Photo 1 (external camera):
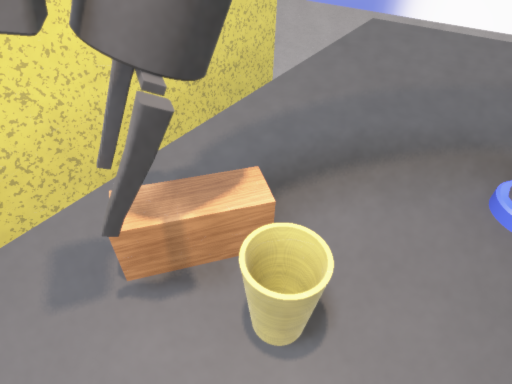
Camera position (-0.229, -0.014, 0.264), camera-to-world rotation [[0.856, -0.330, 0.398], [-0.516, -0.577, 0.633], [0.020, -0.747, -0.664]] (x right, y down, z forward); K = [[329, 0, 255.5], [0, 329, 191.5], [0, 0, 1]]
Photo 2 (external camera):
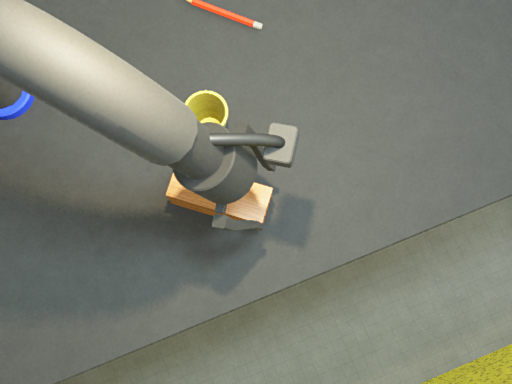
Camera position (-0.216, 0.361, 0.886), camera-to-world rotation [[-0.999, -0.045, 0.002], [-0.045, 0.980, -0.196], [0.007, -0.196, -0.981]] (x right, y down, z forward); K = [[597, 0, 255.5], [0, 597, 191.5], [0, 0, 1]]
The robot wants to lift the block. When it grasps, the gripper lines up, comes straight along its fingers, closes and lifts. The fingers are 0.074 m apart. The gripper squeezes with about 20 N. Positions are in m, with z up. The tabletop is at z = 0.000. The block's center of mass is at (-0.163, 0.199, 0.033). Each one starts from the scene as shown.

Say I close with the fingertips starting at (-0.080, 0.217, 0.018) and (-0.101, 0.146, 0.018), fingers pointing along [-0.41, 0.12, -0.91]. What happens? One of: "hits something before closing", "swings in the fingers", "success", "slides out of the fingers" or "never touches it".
slides out of the fingers

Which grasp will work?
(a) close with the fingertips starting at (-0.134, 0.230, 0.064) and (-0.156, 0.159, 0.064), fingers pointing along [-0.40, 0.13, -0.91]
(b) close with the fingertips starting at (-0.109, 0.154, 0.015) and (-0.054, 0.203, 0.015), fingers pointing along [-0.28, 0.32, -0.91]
(a)

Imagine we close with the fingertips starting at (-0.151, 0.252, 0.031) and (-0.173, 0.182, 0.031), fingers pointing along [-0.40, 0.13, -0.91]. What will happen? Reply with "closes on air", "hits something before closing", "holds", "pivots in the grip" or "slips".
hits something before closing

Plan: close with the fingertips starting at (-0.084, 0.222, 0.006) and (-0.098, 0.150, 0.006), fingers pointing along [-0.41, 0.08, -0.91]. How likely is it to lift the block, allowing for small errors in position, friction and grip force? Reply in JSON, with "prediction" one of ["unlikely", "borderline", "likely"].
{"prediction": "borderline"}

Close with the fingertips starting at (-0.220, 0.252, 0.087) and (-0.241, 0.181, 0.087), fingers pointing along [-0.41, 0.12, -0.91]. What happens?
The fingers miss it, and close on air.

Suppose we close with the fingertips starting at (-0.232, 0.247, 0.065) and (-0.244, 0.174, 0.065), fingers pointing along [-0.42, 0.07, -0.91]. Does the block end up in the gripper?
No.

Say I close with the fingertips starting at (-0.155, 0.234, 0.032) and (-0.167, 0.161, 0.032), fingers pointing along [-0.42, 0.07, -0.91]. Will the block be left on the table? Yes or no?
No

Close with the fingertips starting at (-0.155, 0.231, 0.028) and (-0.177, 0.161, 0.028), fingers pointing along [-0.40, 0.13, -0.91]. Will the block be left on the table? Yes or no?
No

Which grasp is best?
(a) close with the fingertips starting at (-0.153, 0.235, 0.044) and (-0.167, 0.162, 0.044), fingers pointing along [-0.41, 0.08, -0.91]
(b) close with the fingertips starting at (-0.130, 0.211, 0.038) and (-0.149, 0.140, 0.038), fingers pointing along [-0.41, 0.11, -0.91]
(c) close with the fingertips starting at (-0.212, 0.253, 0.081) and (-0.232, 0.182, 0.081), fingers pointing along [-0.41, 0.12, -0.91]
(a)
